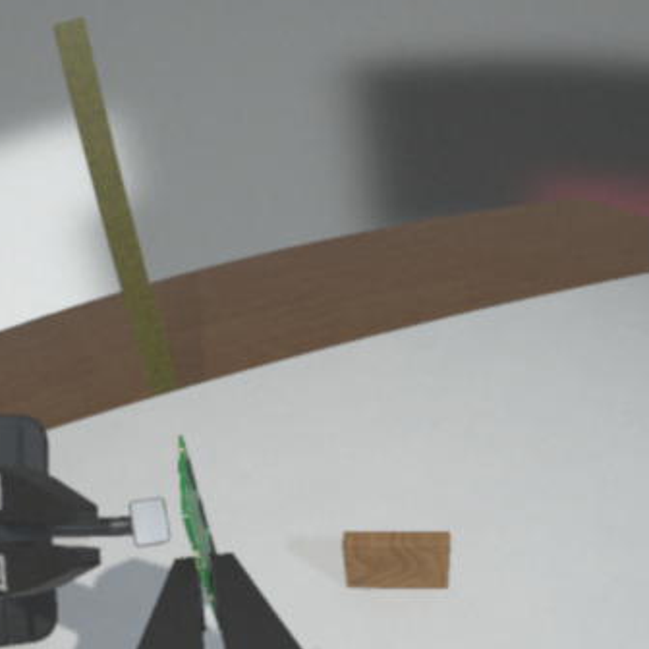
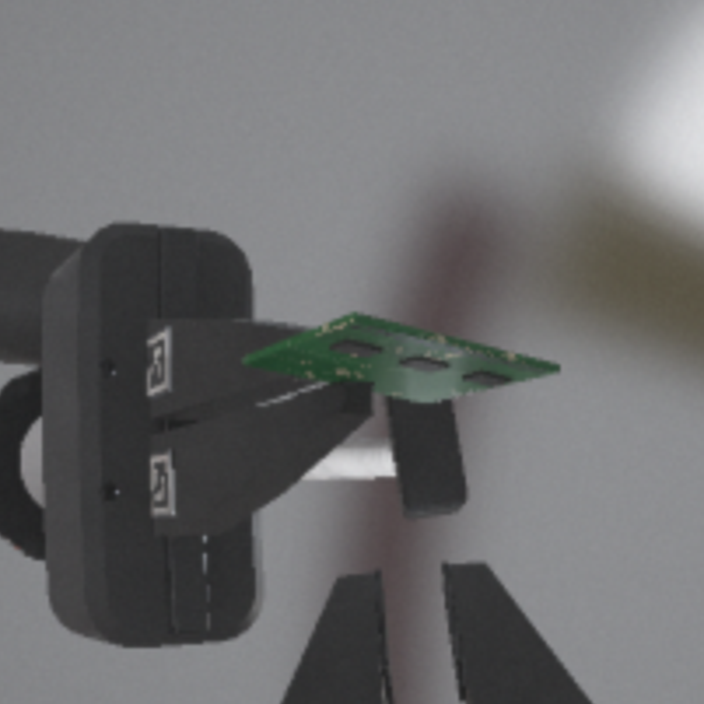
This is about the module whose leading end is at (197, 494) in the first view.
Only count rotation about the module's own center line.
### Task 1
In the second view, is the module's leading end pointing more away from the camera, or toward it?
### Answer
Toward
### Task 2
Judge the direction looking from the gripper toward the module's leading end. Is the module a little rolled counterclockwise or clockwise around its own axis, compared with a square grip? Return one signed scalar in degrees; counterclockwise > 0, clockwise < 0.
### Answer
9
